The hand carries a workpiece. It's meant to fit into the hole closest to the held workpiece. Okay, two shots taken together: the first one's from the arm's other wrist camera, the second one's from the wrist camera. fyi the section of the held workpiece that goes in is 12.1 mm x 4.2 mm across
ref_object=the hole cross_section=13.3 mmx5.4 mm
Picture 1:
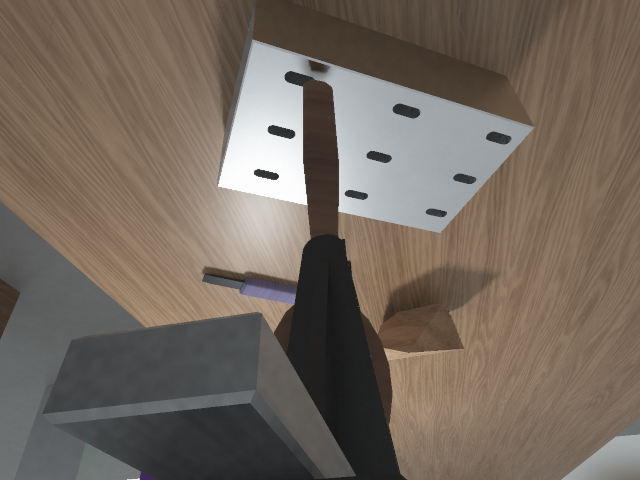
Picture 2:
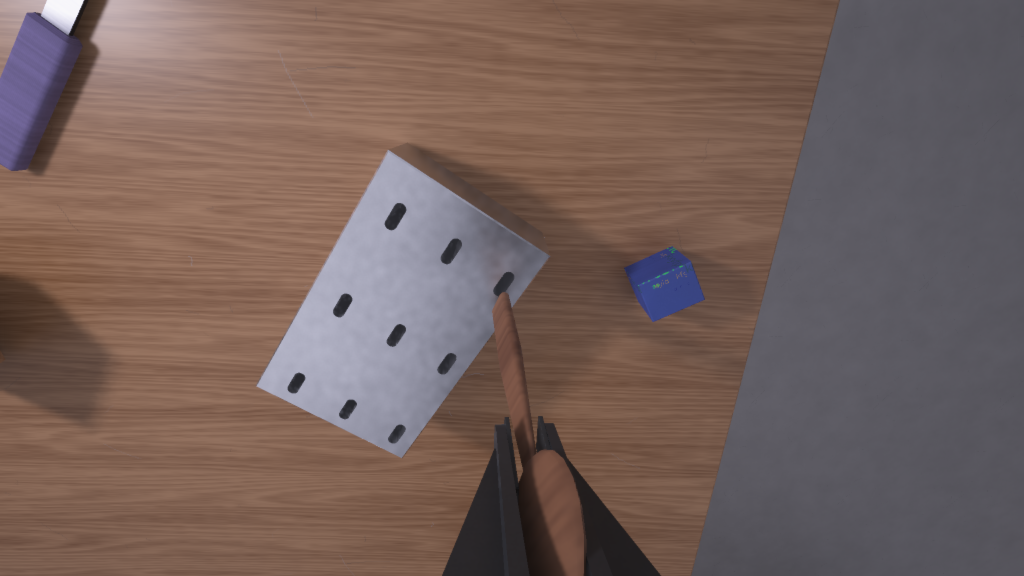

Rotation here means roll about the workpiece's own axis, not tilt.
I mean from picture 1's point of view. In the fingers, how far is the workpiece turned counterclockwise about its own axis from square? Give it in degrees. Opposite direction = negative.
-24
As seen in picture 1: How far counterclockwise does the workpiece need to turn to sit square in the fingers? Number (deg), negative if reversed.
24
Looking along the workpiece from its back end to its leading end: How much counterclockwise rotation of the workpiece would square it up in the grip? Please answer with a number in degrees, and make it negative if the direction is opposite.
24
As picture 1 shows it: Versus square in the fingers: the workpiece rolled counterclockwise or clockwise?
clockwise
